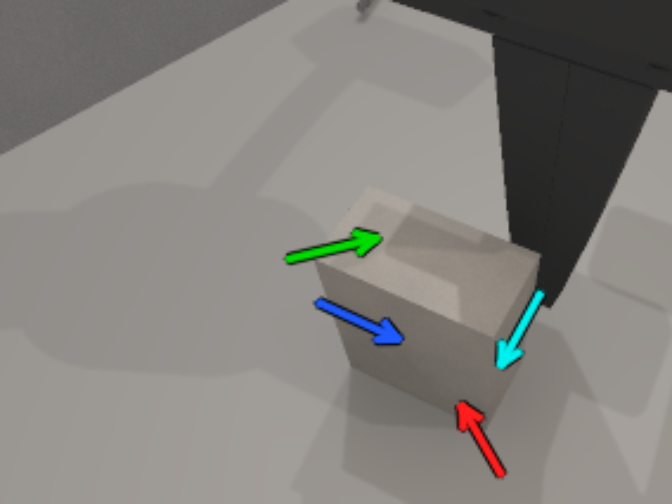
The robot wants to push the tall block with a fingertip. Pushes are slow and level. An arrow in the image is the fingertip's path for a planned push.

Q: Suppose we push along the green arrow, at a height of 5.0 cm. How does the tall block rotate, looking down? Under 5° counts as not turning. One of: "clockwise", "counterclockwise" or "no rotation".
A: clockwise

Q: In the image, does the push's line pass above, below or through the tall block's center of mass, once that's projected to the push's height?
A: Above it

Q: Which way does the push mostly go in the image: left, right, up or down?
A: right
